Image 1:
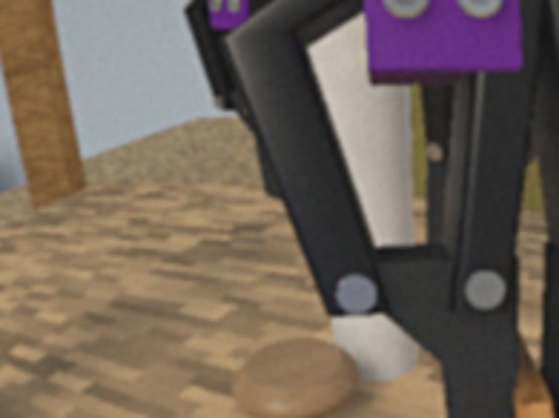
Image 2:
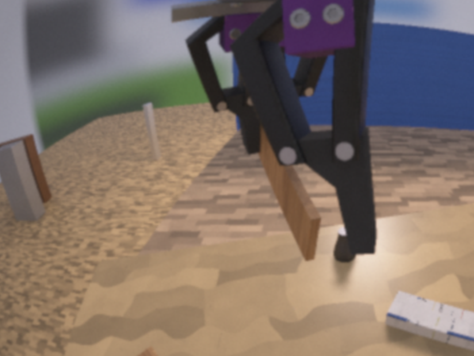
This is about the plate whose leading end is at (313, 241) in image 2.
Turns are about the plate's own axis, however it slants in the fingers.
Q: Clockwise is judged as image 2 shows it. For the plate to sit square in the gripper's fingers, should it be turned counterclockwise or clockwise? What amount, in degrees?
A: 5.0° counterclockwise
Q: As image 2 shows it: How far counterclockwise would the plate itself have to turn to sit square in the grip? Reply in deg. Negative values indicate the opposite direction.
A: 5.0
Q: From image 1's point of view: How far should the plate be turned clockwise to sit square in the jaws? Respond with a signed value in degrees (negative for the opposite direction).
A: 5.0
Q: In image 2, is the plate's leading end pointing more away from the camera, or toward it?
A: Toward
